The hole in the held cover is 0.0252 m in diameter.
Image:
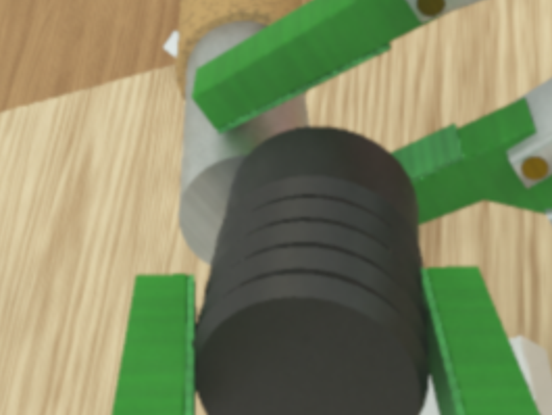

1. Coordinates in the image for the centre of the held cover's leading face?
(322, 207)
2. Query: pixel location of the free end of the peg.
(250, 216)
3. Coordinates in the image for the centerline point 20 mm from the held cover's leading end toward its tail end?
(315, 286)
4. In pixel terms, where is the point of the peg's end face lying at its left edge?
(179, 223)
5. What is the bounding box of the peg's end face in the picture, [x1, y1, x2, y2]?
[178, 154, 322, 276]
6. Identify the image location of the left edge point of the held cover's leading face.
(230, 207)
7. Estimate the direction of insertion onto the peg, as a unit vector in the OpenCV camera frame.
[0.00, -0.35, 0.94]
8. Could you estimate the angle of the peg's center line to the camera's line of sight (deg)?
35.6
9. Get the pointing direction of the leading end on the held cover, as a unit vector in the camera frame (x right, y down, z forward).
[0.14, -0.35, 0.93]
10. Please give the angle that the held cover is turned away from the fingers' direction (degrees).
9.2
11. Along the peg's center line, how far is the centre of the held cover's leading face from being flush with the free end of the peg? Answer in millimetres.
2 mm
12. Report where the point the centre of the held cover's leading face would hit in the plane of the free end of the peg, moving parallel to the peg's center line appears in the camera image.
(321, 198)
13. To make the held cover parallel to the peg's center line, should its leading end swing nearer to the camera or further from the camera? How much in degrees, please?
1.1 degrees nearer
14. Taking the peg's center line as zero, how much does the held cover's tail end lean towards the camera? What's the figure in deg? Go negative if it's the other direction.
+1.1
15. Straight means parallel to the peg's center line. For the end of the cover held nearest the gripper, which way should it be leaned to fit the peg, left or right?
right
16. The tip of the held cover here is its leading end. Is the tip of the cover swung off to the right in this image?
Yes.
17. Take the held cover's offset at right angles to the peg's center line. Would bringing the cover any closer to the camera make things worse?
Yes
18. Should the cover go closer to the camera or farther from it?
Farther
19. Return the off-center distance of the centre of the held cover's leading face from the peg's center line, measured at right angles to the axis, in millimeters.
12
